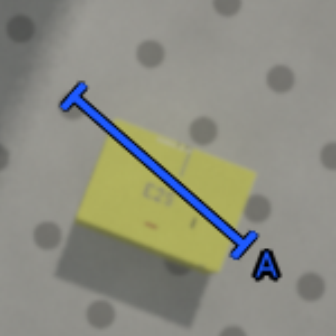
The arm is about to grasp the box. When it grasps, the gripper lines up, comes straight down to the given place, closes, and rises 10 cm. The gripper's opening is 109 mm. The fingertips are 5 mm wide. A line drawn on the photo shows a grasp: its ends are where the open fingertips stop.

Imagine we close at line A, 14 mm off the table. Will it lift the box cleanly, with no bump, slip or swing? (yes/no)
yes
